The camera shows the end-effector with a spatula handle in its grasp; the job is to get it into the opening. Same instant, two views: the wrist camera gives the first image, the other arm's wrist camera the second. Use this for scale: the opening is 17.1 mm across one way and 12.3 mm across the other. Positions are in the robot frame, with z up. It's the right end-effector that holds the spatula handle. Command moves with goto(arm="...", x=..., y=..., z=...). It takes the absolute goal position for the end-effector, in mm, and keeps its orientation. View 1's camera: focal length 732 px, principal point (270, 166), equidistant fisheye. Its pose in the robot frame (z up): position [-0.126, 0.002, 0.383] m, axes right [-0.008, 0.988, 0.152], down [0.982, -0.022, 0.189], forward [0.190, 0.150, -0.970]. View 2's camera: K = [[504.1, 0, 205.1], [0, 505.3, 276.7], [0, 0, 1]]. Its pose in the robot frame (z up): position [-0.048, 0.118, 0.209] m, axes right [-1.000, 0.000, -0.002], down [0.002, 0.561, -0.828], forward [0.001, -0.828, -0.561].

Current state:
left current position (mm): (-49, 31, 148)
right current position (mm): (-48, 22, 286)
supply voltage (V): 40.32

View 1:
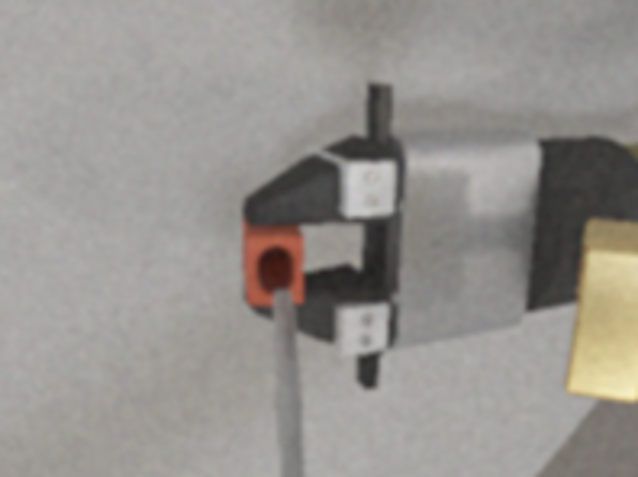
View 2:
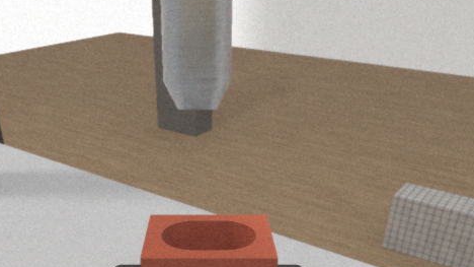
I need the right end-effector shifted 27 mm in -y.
goto(arm="right", x=-48, y=-5, z=286)
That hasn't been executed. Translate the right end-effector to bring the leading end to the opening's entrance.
goto(arm="right", x=-50, y=23, z=264)
